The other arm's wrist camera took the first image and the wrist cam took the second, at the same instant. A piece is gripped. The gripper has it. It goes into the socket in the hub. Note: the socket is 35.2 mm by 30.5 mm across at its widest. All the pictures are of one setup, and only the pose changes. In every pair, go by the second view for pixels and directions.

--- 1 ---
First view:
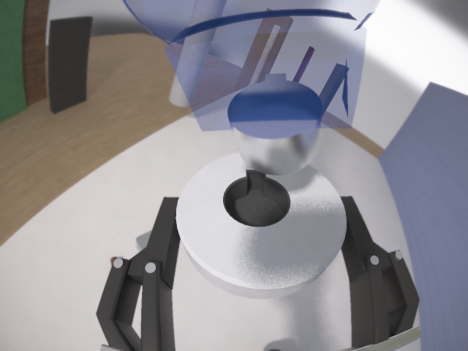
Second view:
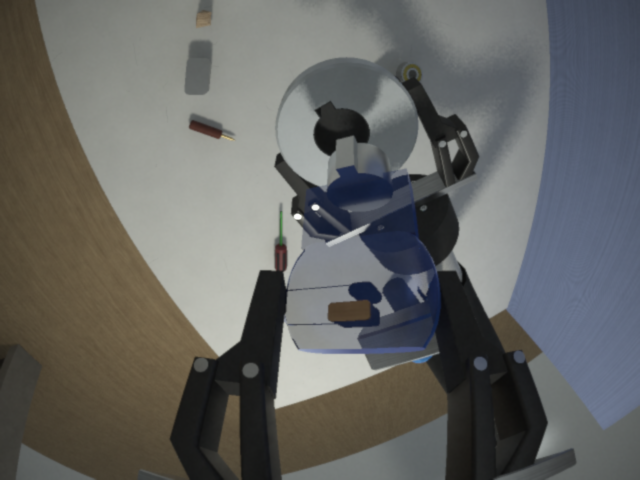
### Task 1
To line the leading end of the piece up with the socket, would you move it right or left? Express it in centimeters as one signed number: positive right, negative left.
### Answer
-0.60
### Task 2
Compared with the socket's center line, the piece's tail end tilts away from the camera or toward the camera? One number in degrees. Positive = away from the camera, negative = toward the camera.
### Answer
16
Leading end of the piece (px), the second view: [358, 163]
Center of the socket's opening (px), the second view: [341, 134]
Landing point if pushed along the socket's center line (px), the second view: [352, 133]

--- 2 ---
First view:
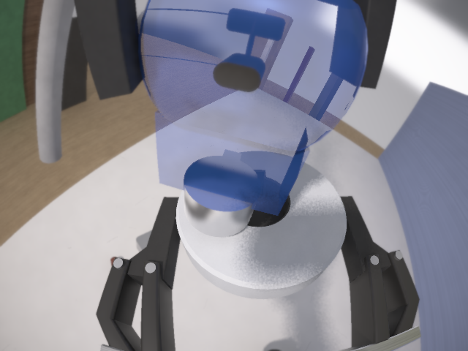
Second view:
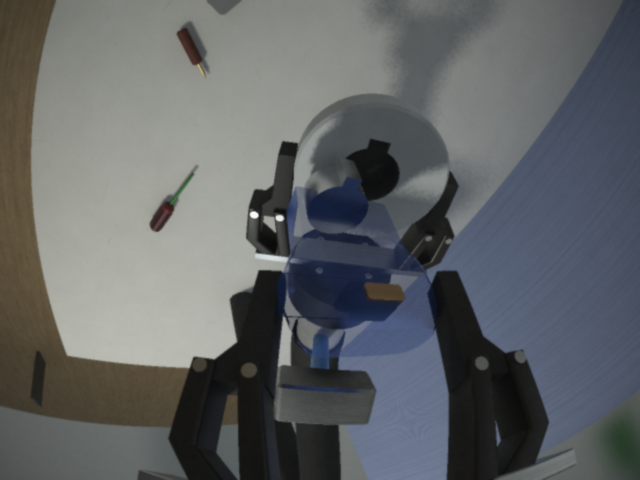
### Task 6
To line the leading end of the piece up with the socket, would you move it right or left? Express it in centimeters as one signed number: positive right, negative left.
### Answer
1.96
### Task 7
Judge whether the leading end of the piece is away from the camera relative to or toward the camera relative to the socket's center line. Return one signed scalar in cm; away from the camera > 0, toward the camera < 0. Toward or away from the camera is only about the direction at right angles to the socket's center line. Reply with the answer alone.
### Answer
0.36
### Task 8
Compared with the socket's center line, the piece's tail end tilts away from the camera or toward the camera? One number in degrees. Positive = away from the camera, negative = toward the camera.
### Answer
3
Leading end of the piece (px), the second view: [331, 188]
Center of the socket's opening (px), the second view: [368, 176]
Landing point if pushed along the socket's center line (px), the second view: [331, 185]

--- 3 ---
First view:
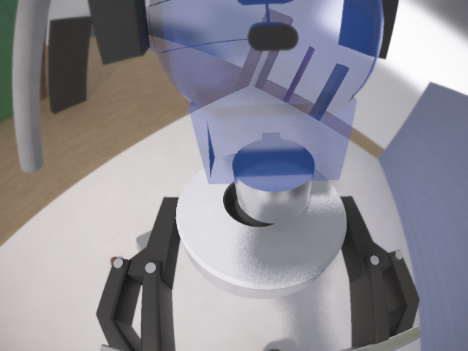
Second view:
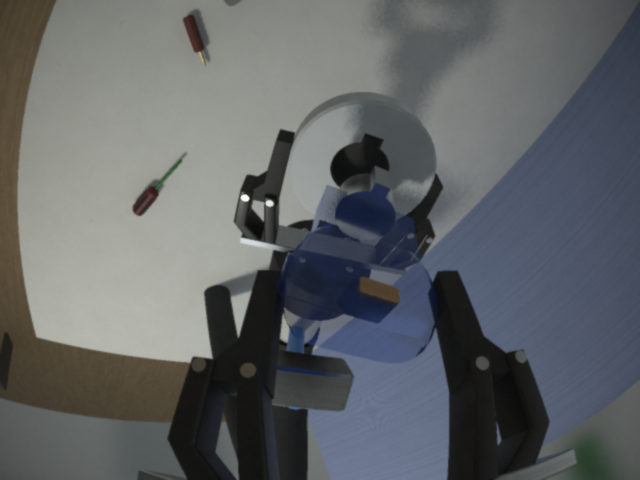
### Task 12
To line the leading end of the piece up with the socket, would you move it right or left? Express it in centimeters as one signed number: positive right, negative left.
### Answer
-0.06
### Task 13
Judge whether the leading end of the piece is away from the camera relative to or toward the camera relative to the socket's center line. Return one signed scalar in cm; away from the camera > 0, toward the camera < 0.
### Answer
1.01
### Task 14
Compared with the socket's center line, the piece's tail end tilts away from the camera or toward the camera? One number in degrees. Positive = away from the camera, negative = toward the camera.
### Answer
-3
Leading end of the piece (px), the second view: [365, 196]
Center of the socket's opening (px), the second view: [359, 169]
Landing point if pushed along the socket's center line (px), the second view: [363, 184]

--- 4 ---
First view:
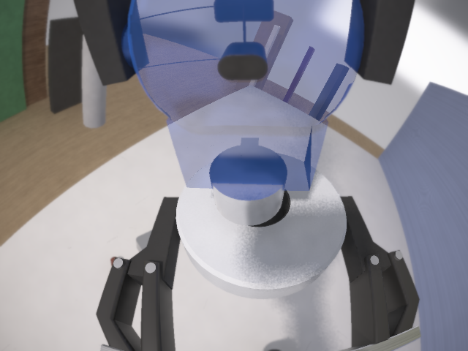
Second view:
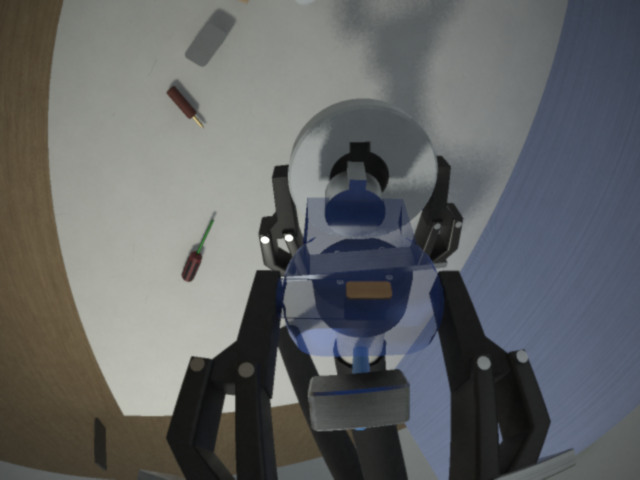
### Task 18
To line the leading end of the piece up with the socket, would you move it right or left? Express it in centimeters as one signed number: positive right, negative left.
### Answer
0.53
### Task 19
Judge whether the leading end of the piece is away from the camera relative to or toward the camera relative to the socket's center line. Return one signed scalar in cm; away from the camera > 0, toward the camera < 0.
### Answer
0.40
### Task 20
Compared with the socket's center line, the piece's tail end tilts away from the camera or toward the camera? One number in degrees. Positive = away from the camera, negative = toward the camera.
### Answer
3
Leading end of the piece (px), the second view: [352, 192]
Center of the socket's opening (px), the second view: [359, 178]
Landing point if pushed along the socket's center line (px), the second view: [351, 187]

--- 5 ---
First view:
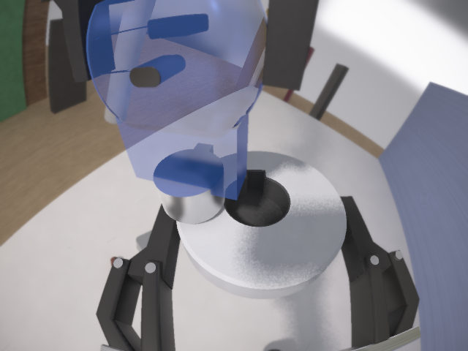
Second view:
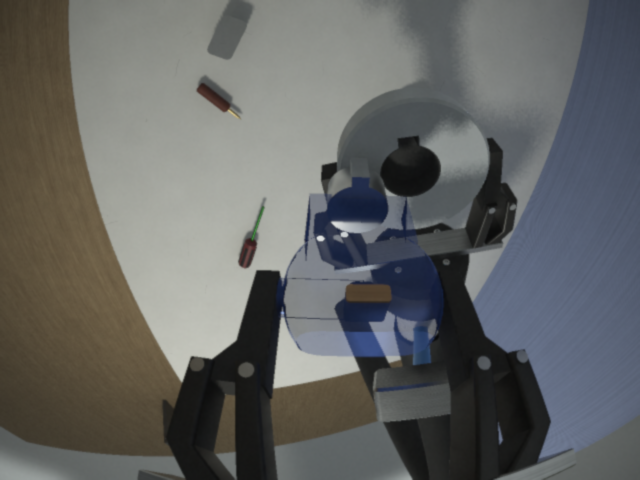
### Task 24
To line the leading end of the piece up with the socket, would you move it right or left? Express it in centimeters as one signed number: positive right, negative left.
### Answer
2.94
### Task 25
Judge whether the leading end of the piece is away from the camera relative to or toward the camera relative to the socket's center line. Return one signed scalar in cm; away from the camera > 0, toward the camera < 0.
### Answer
0.16
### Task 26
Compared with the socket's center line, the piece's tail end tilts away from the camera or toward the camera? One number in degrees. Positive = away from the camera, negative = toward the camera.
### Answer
0
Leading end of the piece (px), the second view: [356, 188]
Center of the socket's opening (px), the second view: [411, 172]
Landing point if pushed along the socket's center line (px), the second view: [355, 185]
